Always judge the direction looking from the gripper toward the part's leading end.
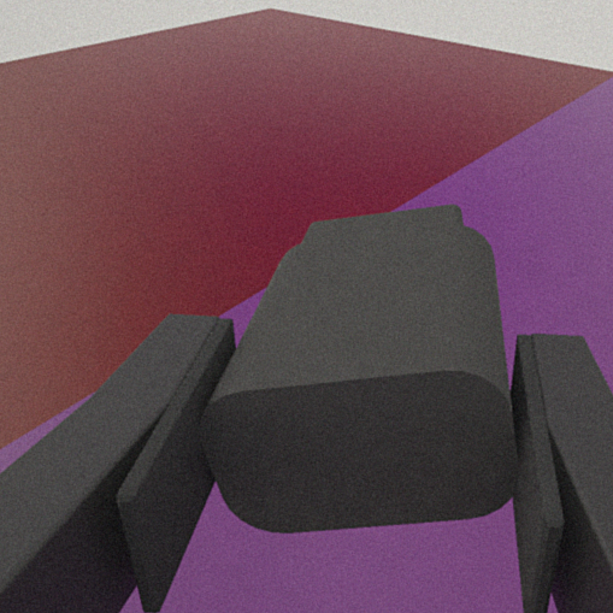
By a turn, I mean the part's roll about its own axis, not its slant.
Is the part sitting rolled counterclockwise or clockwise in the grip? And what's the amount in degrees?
counterclockwise, 11 degrees

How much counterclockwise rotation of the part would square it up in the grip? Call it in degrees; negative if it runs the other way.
-11
